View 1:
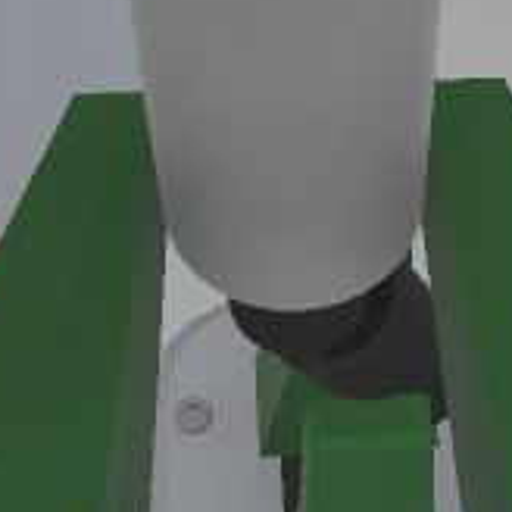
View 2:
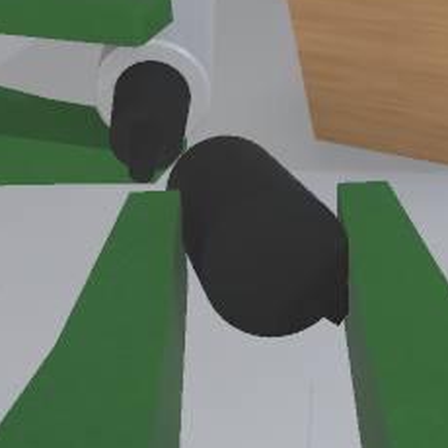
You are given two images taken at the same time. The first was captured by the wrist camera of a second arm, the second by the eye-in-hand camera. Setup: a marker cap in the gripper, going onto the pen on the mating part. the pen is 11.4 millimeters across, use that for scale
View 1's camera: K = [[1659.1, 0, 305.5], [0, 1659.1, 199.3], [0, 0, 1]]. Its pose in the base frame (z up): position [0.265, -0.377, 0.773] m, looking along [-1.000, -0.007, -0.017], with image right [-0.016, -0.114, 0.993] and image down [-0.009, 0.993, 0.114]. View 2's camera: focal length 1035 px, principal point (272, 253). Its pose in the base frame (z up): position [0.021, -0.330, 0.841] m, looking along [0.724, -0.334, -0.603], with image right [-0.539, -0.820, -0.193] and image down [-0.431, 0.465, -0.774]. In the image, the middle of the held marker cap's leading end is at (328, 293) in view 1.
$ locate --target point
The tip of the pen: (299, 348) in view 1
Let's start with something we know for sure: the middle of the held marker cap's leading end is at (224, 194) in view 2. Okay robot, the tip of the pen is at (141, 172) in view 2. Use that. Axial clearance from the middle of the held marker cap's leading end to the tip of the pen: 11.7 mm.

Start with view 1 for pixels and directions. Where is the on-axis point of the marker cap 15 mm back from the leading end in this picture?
(371, 333)
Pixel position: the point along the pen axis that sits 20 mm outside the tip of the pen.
(302, 447)
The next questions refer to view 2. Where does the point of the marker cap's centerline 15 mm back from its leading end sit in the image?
(248, 226)
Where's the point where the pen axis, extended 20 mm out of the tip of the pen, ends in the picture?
(129, 258)
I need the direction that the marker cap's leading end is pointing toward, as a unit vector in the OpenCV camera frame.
[-0.21, -0.28, 0.94]
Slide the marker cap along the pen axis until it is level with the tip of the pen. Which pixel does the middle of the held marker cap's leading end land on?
(225, 147)
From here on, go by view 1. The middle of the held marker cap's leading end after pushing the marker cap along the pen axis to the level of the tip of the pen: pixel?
(328, 226)
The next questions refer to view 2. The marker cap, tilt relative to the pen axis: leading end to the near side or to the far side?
Far side
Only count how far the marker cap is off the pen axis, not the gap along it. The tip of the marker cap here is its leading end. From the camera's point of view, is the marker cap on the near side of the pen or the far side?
The near side.
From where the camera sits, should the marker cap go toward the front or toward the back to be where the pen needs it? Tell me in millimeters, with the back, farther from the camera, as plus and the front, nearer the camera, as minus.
+5 mm
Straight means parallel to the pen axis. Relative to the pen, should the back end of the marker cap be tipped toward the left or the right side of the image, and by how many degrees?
Toward the left side, 8.2 degrees
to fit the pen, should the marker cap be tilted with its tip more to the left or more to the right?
right
